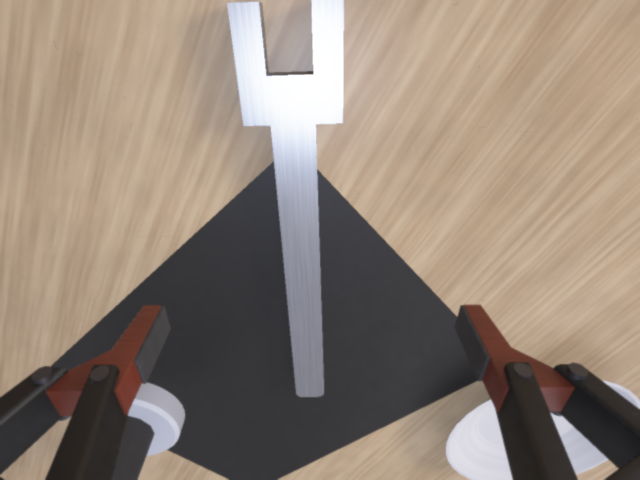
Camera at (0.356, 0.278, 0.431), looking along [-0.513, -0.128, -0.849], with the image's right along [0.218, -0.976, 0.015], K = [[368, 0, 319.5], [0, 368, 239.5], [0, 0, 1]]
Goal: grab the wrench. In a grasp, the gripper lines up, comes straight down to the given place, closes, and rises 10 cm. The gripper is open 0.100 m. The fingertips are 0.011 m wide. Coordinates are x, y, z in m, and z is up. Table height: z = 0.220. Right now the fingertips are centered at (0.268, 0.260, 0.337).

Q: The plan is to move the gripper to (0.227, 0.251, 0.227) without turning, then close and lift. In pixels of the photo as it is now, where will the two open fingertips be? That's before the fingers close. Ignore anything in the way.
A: (237, 245) and (389, 245)

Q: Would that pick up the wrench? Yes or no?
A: Yes

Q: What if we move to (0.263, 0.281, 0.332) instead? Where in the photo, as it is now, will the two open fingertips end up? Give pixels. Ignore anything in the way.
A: (111, 308) and (392, 307)

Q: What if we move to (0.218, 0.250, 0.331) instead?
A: (193, 395) and (425, 393)

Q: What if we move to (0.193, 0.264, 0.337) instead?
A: (156, 436) and (379, 434)

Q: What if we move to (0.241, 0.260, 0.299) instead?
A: (195, 301) and (406, 300)
